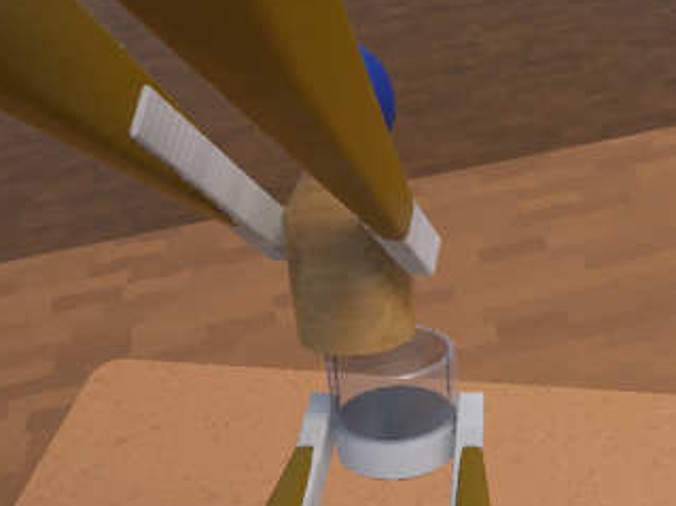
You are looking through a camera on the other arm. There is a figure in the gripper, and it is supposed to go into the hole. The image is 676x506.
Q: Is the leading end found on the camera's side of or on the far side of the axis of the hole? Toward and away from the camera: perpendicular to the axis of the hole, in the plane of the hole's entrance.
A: Camera's side

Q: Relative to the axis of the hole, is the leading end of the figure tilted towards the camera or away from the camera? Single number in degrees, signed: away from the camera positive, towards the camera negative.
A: 0

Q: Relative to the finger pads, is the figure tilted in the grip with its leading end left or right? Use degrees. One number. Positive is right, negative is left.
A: 0

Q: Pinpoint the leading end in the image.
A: (357, 334)

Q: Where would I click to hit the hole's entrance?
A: (390, 349)

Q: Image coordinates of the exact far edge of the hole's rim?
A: (388, 327)

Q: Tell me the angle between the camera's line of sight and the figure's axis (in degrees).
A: 67

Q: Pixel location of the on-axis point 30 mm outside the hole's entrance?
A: (379, 198)

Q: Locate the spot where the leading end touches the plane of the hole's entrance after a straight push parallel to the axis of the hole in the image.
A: (359, 355)
